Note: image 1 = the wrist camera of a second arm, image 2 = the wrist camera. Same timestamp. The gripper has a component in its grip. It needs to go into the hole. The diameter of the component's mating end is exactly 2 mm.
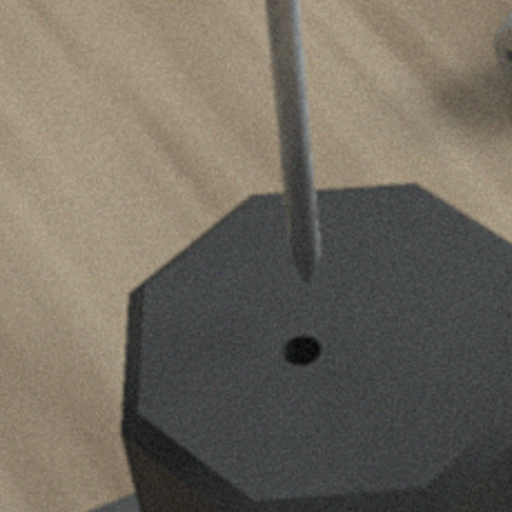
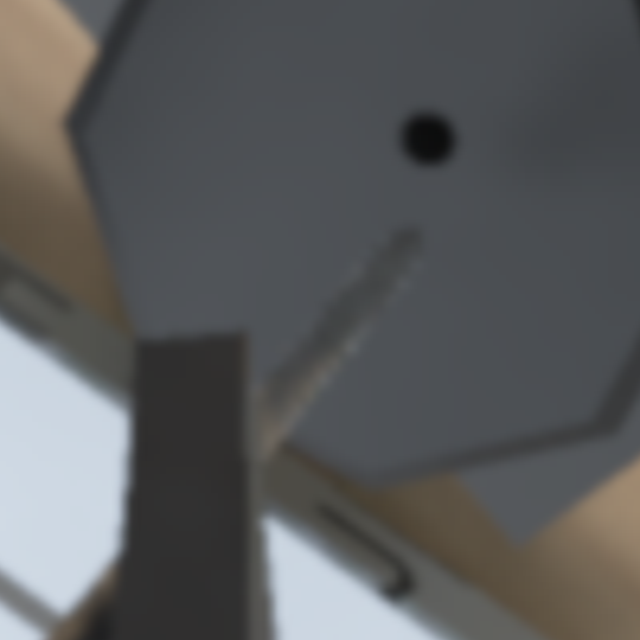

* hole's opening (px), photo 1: (301, 350)
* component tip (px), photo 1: (307, 283)
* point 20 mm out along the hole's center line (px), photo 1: (270, 139)
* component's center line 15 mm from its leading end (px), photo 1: (293, 125)
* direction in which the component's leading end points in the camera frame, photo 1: [-0.01, 0.69, 0.72]
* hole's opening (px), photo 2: (427, 139)
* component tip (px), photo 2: (417, 230)
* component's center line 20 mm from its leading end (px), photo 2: (283, 393)
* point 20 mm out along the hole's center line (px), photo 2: (314, 292)
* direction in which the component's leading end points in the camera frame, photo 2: [0.27, -0.31, 0.91]
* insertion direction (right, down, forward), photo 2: [0.24, -0.31, 0.92]
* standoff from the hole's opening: 3.2 mm
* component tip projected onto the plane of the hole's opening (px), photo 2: (433, 207)
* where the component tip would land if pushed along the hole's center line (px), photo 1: (312, 314)
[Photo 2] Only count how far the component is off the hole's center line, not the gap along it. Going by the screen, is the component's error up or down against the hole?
The error is down on the screen.
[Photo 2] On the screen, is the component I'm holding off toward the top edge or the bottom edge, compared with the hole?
bottom
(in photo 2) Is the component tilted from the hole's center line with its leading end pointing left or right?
right
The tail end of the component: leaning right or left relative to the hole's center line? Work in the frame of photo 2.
left
